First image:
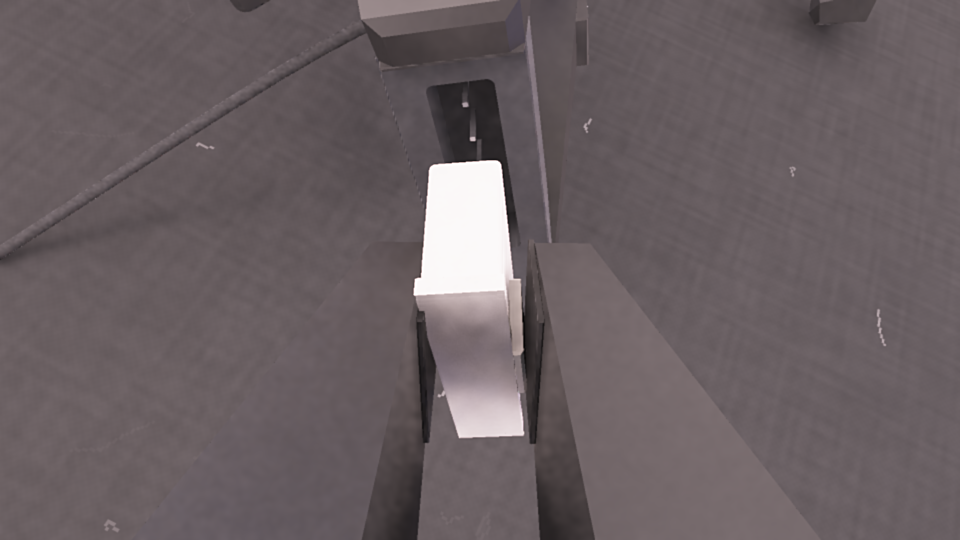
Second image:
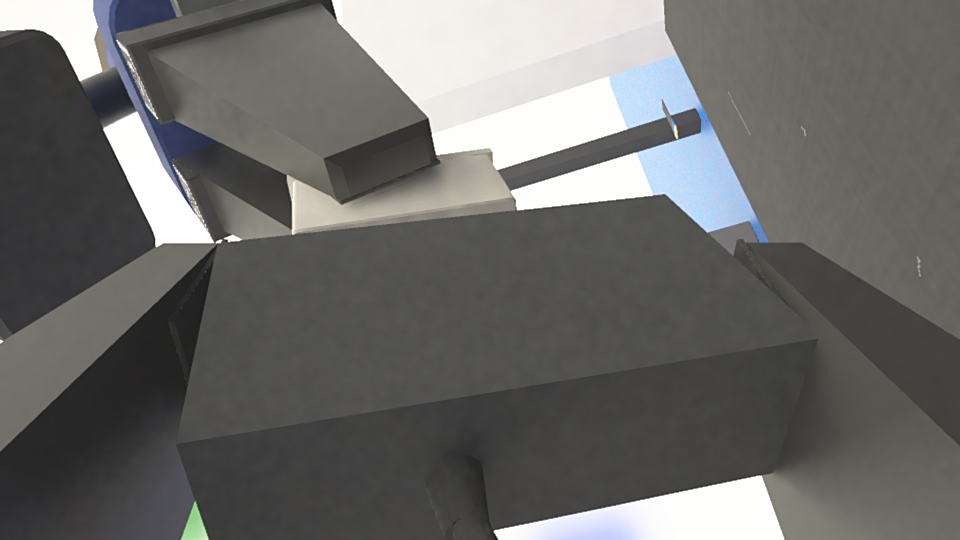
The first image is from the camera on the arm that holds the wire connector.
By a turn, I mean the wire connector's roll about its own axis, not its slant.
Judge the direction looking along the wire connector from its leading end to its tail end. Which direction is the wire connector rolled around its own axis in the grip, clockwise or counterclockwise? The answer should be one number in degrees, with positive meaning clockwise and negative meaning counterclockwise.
6.3

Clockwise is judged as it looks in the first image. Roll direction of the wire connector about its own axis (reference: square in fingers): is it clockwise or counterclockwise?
counterclockwise
